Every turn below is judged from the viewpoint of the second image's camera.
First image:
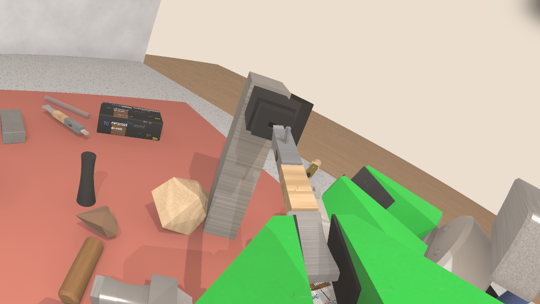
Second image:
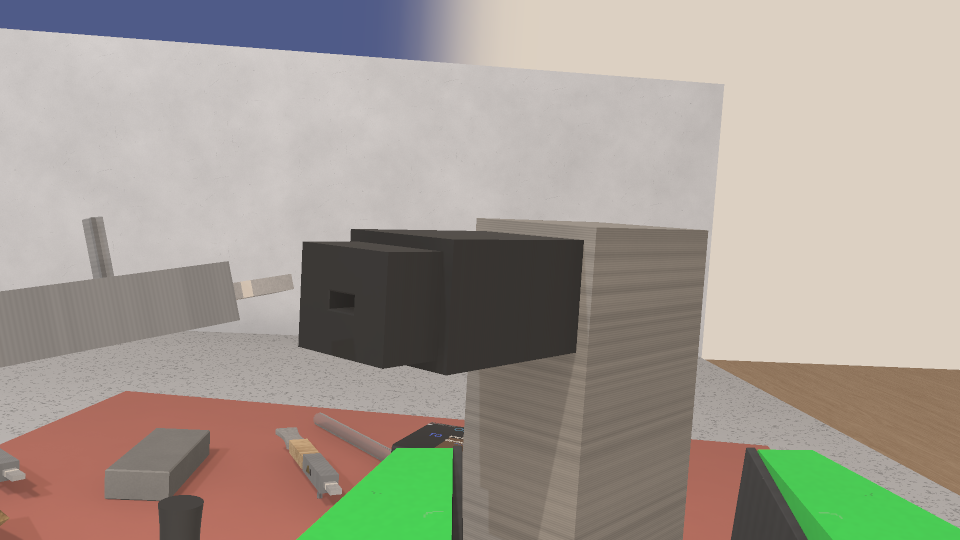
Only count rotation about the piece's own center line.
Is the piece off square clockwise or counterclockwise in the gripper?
Clockwise

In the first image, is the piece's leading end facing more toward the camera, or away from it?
Away
